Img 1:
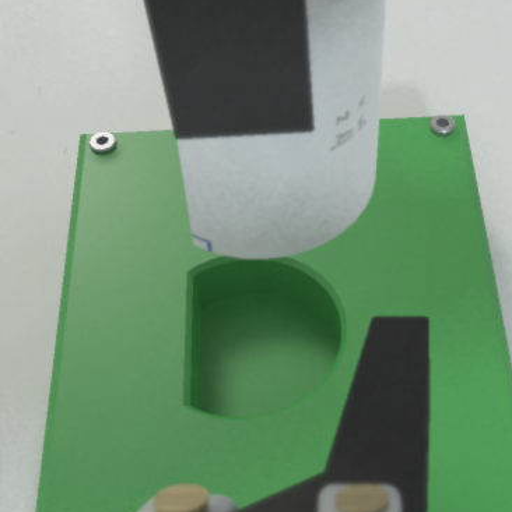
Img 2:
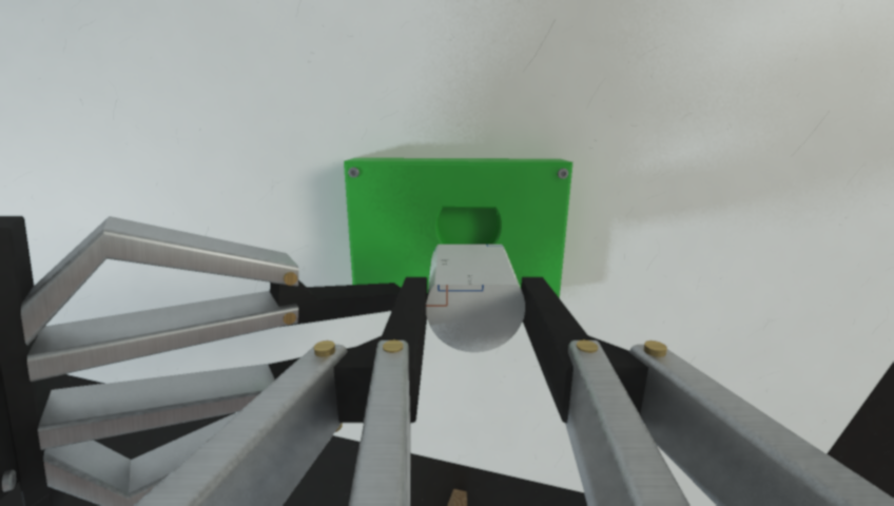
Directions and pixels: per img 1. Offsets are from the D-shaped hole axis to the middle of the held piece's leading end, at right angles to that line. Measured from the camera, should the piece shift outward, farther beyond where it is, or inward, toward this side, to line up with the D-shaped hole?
Outward
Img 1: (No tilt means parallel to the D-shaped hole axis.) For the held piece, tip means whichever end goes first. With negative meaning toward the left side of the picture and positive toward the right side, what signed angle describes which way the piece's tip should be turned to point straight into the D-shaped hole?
+2°
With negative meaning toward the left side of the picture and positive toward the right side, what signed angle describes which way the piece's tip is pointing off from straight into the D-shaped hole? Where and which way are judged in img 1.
-2°
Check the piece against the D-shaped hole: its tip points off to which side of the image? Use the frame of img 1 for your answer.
Left
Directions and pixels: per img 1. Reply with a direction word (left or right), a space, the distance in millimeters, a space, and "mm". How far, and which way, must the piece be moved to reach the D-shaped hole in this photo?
left 6.1 mm
